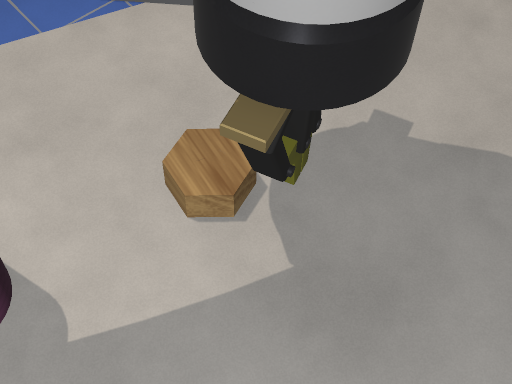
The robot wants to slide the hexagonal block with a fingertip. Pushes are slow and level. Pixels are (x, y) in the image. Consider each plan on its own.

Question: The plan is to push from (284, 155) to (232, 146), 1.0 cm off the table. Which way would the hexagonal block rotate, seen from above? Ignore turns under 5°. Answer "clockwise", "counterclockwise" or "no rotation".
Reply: counterclockwise

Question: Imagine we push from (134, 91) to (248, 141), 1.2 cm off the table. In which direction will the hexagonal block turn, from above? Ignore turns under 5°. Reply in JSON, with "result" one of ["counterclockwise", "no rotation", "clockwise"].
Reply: {"result": "clockwise"}

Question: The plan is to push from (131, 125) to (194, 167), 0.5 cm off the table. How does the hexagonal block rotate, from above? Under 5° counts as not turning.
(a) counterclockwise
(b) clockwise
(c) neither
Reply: c
